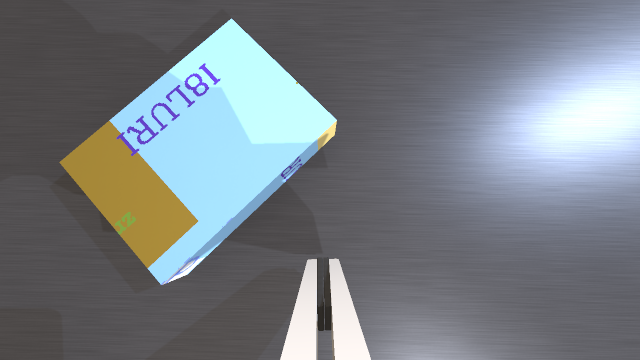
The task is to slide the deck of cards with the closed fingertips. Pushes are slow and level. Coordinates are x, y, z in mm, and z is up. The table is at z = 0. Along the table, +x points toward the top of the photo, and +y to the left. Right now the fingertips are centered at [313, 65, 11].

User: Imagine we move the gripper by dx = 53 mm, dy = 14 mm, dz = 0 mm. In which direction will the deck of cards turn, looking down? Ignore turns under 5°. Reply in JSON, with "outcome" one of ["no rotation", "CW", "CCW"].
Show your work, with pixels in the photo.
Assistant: The push goes from [323, 268] to [286, 128].
In the photo, it goes mostly up.
The center of mass is at [209, 147].
The push's line passes right of the center of mass.
Pushing up, right of the center of mass, turns it counterclockwise.
Answer: {"outcome": "CCW"}

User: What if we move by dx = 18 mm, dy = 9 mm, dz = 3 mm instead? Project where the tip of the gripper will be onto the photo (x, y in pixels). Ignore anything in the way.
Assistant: [299, 217]
